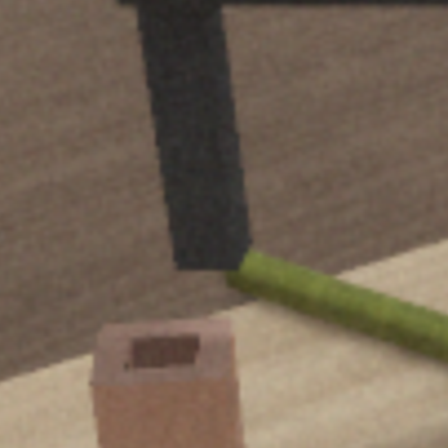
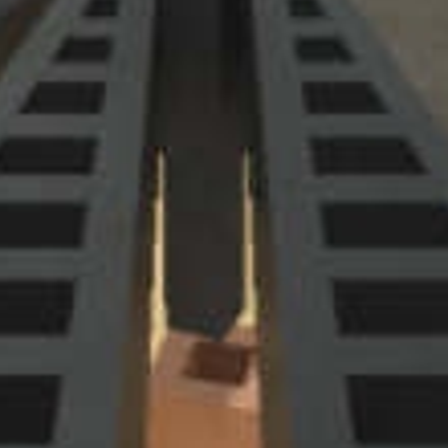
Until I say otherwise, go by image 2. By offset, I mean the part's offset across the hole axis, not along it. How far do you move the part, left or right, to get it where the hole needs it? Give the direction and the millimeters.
1.6 mm right

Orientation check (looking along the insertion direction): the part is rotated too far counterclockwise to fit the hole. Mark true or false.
False

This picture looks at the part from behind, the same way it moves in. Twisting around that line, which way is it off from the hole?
Clockwise.

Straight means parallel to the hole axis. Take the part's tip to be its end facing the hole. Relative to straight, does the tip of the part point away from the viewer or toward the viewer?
toward

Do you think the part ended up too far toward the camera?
Yes

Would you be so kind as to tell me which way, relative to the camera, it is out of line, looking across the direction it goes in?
Toward the camera

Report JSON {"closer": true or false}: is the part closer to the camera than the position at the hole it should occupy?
{"closer": true}
